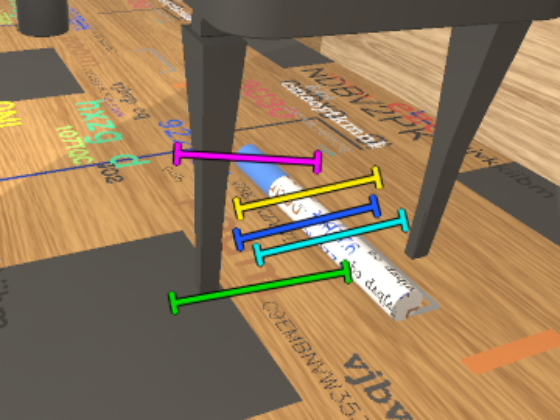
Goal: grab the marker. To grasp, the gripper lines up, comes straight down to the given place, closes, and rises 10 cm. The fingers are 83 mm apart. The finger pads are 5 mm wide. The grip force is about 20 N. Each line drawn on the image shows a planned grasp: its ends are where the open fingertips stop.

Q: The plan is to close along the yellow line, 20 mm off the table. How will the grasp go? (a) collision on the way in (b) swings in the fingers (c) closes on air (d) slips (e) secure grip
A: c
